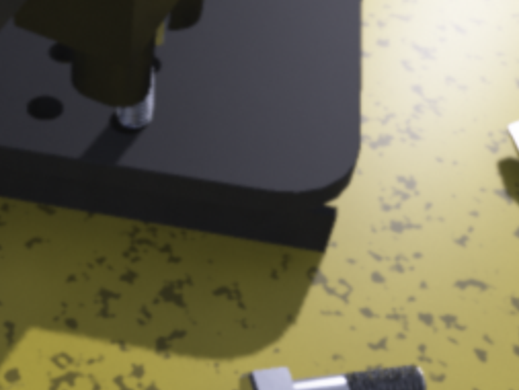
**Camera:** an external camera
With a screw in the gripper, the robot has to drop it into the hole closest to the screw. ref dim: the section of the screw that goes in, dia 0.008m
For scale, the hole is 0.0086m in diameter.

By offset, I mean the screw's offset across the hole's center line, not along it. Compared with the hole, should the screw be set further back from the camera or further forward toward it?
Further forward
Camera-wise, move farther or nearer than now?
Nearer
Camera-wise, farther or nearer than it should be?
Farther
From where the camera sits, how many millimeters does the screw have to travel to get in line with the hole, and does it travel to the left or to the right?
1 mm, to the left
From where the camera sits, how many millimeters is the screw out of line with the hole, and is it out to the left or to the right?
1 mm, to the right
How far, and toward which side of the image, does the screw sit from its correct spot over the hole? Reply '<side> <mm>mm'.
right 1mm
